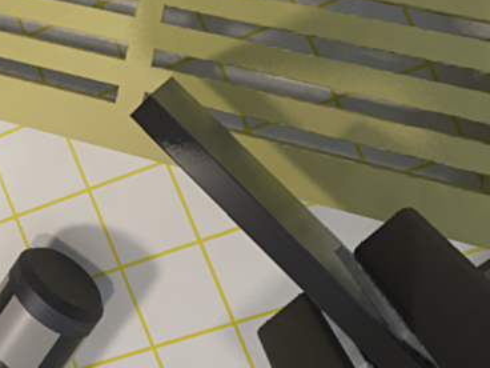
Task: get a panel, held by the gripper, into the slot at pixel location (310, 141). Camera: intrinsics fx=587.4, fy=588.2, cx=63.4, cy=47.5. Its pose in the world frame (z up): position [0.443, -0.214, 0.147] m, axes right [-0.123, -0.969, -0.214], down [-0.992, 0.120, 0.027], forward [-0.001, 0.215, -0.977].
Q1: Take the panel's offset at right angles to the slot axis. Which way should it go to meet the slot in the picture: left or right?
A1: Right

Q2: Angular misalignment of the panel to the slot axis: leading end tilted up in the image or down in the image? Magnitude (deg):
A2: down, 2°

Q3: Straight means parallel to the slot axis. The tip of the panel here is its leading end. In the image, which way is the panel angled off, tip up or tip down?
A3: Tip down
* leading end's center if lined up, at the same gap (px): (319, 150)

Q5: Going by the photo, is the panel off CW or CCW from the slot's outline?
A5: It's off 32° CW.
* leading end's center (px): (296, 209)

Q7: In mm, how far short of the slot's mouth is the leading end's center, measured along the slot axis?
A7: Can't tell exactly when looking along the axis: about 0 to 12 mm. A side view would settle it.
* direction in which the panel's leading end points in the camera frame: [0.22, 0.01, 0.97]

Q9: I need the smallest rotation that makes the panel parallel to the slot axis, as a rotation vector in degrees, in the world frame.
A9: [0, -2, 0]

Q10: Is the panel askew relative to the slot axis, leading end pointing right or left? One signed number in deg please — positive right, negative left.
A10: +1
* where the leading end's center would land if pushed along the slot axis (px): (289, 197)

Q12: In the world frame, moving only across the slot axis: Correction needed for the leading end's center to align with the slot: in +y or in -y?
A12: -y

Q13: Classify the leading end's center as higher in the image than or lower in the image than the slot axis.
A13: lower

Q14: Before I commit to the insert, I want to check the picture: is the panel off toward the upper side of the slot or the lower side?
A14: It's off toward the lower side in the picture.

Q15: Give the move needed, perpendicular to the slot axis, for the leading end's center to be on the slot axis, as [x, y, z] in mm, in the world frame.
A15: [10.8, -5.3, 0.0]
